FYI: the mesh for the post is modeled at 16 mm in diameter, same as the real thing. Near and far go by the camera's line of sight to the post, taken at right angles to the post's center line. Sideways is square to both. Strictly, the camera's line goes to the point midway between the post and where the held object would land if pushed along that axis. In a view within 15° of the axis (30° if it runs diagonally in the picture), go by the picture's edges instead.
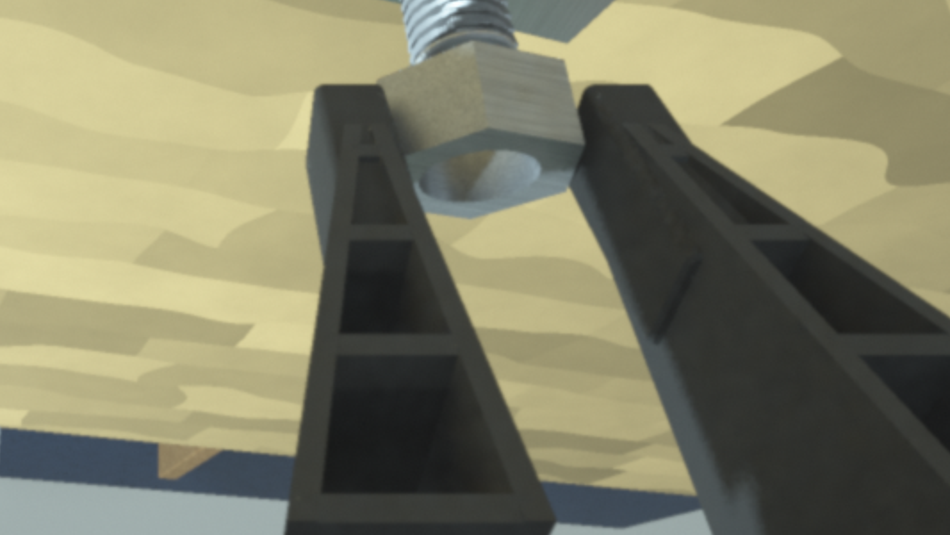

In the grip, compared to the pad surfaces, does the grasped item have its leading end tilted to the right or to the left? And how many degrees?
0°
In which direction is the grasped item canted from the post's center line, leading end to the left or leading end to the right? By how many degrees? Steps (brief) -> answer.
Leading end at (464, 95)
10 mm back along its center line: (474, 155)
If it were straight, that would be at (476, 152)
The difference has a component of 2.0 px to the left
At about 7.38 px/mm, that's 2.0 / 7.38 = 0.3 mm
Its rear end leans asin(0.3 / 10) = 2° that way, so its leading end points to the right
So: 2° right
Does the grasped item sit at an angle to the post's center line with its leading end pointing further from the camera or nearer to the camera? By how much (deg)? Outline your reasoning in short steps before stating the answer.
If it were straight, the grasped item would be seen about 56° from end-on
It's seen about 60° from end-on
Its rear end leans 60 - 56 = 4° further from the camera, so its leading end points nearer to the camera
So: 4° nearer
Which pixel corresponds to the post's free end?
(466, 67)
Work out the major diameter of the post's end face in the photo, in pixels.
101
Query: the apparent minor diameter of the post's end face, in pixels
56
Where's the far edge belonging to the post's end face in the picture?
(471, 94)
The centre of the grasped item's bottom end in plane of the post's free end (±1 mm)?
No
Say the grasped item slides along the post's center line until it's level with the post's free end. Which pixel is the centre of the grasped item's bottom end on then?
(458, 69)
